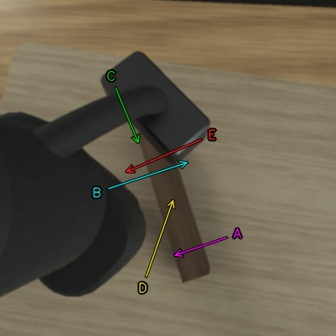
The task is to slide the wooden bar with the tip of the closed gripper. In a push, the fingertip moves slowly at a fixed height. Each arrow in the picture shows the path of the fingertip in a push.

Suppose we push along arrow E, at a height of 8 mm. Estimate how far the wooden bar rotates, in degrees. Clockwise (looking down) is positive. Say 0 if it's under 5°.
-42
